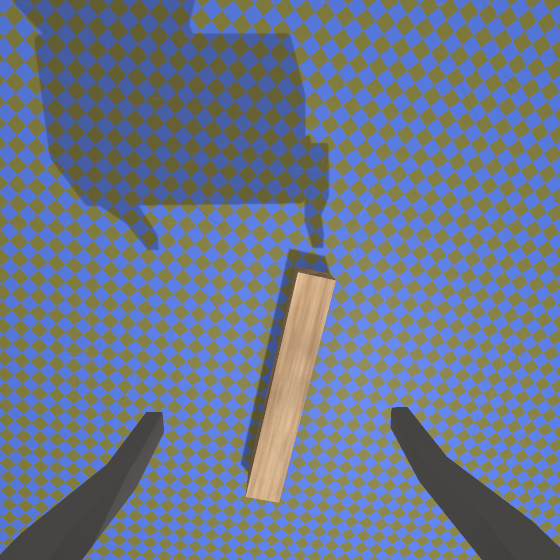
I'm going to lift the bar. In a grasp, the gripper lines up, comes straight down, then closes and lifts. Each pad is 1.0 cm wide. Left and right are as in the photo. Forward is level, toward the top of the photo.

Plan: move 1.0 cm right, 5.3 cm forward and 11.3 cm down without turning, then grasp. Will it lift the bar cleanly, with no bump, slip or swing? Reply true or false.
false

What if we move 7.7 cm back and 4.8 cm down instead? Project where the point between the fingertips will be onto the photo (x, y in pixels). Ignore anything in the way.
[277, 488]

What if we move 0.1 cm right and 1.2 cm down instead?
[280, 404]
